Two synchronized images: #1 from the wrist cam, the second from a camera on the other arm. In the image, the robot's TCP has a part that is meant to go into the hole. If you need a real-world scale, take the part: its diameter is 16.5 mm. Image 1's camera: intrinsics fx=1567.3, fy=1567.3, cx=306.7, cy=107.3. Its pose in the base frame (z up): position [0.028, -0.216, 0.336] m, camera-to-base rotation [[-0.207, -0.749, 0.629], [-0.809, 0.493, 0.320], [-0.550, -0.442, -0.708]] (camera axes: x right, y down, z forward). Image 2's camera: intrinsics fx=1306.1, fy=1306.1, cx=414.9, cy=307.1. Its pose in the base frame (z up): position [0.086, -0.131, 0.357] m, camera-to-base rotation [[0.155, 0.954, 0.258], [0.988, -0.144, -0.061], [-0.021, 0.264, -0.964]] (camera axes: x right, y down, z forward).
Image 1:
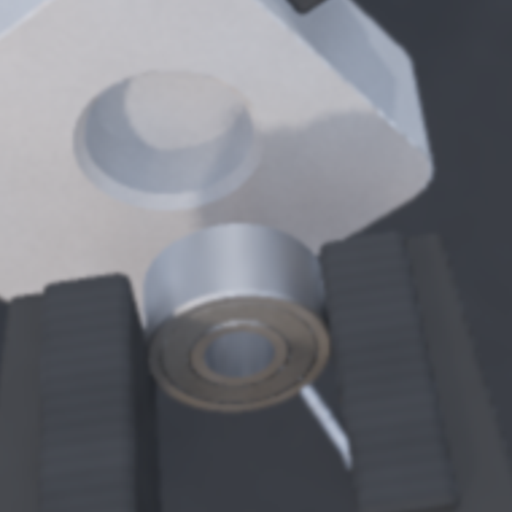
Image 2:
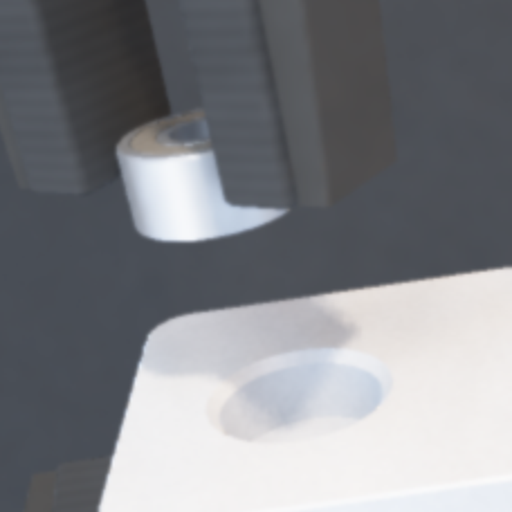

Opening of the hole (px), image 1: [169, 142]
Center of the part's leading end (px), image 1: [233, 286]
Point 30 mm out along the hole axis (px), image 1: [176, 380]
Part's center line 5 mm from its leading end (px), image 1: [236, 328]
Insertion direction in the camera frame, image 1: [-0.09, -0.67, 0.74]
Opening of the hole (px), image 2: [299, 393]
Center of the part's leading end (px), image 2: [218, 207]
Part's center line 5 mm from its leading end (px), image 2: [207, 159]
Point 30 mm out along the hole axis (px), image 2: [245, 113]
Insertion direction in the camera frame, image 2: [0.13, 0.90, 0.43]
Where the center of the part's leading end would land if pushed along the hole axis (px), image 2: [255, 386]
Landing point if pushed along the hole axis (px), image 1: [222, 134]

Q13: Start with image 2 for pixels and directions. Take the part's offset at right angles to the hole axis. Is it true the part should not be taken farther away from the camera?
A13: Yes

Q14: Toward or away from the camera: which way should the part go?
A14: Toward the camera

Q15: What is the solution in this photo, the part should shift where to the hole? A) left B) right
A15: B
